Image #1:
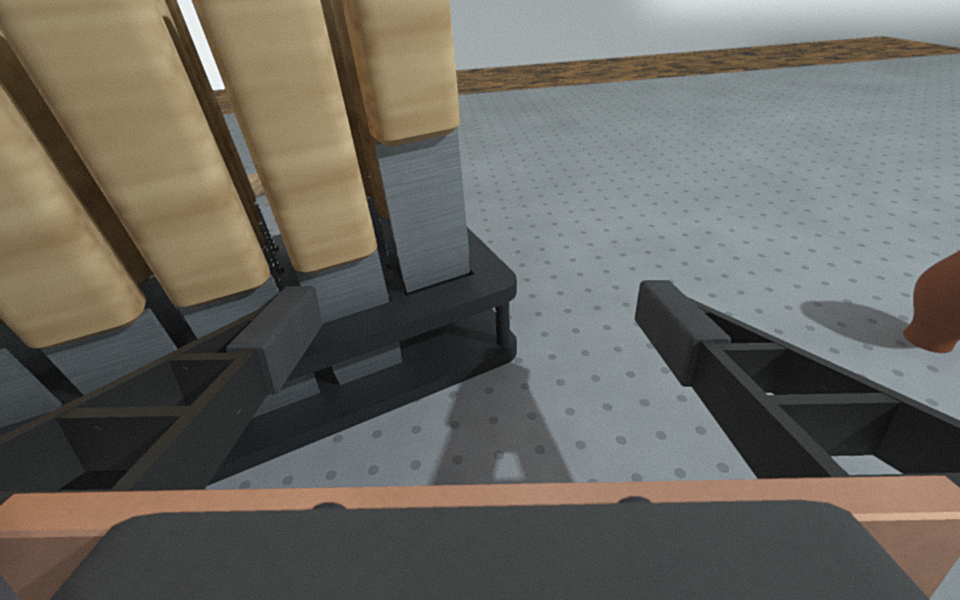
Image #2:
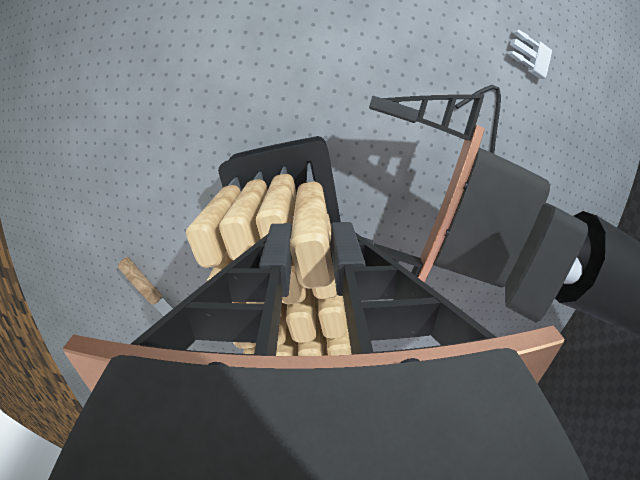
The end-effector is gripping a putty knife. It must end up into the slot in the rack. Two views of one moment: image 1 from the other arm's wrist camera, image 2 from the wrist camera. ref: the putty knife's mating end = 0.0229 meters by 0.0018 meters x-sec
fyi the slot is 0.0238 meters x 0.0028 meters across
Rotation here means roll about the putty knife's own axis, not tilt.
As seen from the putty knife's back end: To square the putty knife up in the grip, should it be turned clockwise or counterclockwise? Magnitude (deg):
10° clockwise
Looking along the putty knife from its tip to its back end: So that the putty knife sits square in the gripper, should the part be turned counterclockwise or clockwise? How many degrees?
10° counterclockwise
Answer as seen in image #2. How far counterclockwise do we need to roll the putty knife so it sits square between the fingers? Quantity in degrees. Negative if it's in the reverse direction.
-10
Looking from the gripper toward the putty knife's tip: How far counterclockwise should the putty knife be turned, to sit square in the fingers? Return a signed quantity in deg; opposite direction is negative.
-10
